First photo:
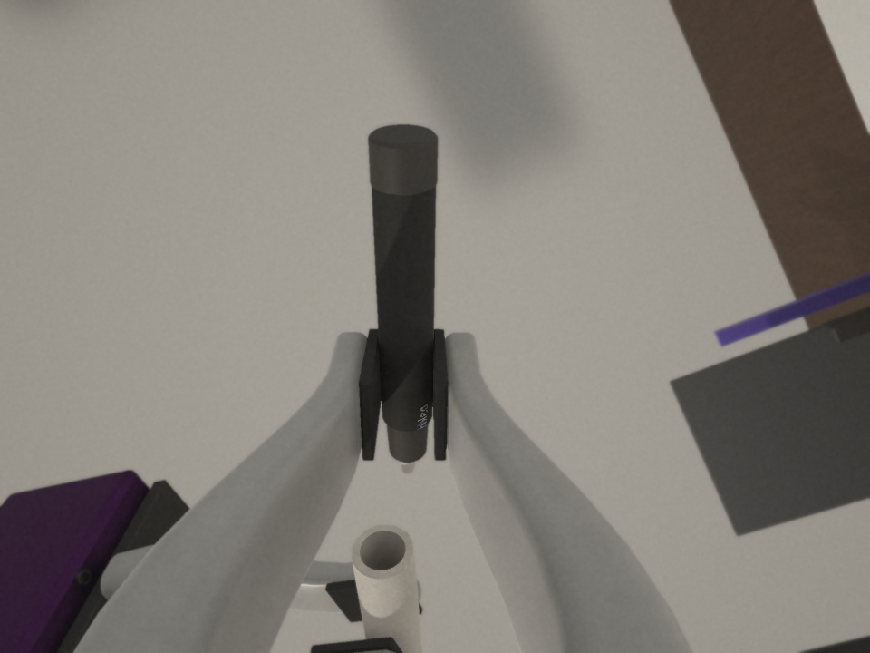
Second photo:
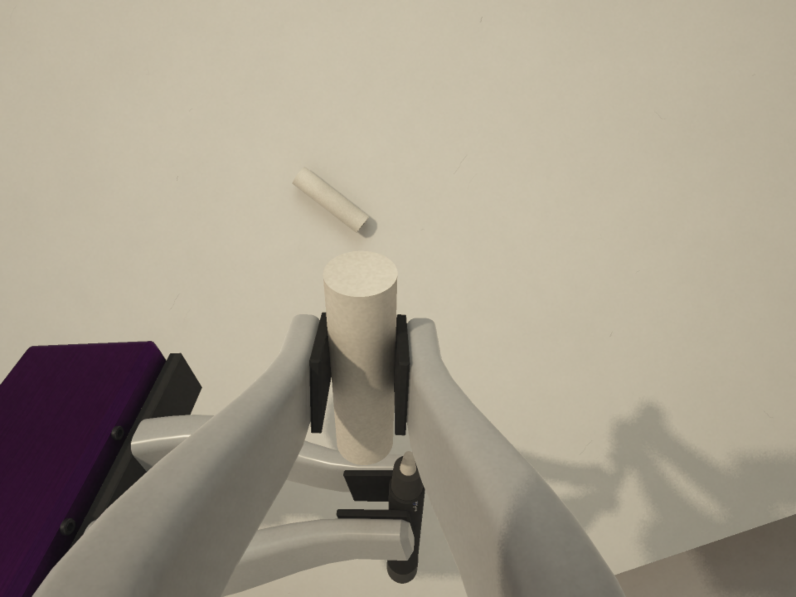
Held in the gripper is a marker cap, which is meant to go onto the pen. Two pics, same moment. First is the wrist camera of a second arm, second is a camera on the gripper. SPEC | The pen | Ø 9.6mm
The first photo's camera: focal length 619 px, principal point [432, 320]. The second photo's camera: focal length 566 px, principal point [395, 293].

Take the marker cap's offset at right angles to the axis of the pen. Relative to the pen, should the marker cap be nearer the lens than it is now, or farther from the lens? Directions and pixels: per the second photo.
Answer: Farther
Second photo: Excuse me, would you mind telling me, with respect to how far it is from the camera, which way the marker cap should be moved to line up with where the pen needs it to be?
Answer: Farther from the camera
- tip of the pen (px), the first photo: [408, 469]
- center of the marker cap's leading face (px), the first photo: [382, 549]
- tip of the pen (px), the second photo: [408, 455]
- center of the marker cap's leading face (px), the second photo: [365, 441]
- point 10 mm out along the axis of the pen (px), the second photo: [410, 435]
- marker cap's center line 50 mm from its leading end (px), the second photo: [361, 294]
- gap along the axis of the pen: 14.5 mm
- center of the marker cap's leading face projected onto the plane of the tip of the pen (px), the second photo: [366, 470]
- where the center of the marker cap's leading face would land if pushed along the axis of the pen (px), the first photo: [380, 508]
